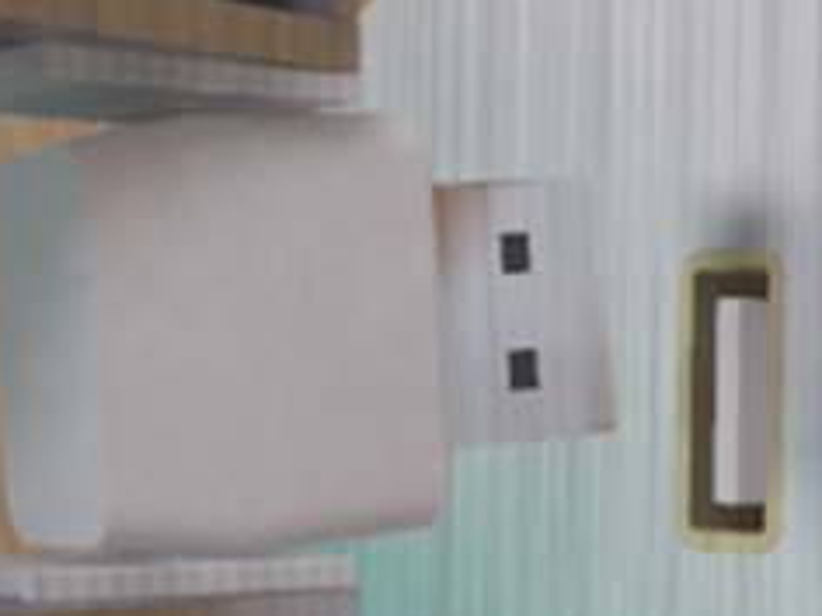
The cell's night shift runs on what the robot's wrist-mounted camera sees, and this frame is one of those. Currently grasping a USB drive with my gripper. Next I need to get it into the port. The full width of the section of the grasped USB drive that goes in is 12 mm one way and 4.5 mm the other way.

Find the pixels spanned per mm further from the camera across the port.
15.6
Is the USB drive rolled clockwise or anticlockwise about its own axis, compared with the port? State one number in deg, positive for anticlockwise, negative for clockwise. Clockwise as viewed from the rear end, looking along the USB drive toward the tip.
0.9
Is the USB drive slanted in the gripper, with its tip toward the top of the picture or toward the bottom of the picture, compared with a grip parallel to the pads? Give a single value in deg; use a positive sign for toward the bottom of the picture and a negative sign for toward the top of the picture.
-5.1
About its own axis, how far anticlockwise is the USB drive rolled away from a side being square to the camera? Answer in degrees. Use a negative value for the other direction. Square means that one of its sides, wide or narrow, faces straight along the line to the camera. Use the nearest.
-0.9
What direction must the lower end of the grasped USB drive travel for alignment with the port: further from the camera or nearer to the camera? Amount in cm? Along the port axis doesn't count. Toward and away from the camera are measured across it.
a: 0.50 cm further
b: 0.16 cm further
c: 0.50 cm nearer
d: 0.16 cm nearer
c
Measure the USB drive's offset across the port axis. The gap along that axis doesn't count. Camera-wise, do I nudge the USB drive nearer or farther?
nearer
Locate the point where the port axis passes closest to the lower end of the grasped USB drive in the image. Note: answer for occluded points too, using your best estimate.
(649, 399)
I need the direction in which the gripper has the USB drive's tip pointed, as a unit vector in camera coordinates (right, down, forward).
[0.81, -0.09, 0.57]
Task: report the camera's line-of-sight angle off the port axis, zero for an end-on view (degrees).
44.1 degrees
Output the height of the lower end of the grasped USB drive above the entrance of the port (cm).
0.51 cm
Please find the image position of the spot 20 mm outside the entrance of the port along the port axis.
(393, 394)
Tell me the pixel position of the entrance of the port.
(729, 400)
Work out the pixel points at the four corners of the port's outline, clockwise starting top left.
(692, 268), (771, 264), (767, 537), (688, 532)
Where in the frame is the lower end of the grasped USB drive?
(578, 305)
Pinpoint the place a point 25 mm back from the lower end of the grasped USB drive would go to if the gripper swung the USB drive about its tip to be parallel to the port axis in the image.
(130, 284)
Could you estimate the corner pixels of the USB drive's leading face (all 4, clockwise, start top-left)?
(538, 182), (603, 174), (620, 432), (555, 431)
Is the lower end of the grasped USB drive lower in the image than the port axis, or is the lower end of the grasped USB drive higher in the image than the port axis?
Higher
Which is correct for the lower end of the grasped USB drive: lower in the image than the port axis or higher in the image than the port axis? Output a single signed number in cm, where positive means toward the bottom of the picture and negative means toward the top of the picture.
-0.42
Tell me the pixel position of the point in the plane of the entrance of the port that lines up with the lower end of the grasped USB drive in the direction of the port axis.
(657, 309)
